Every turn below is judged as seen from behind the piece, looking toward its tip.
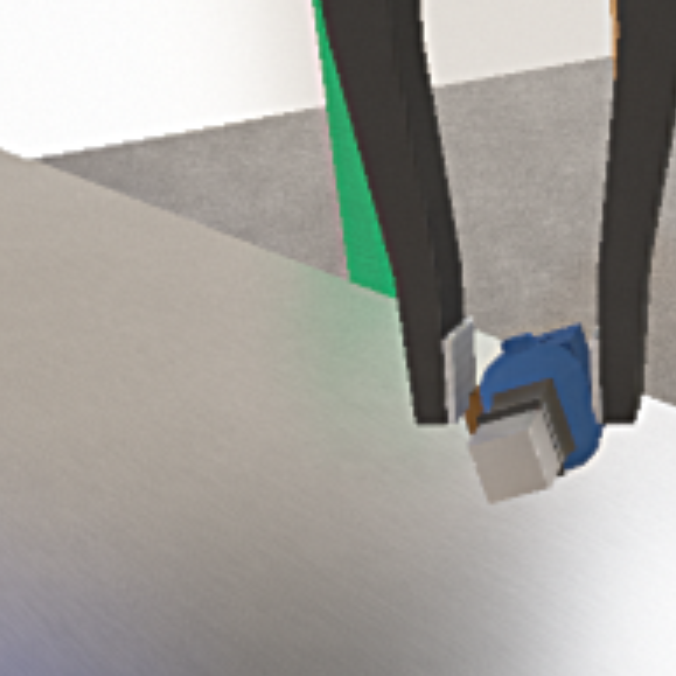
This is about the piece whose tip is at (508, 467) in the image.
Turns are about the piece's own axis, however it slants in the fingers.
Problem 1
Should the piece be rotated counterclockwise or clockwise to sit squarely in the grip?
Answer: Counterclockwise
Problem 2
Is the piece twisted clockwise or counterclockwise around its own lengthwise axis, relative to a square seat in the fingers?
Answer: Clockwise
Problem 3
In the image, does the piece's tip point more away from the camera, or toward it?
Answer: Toward
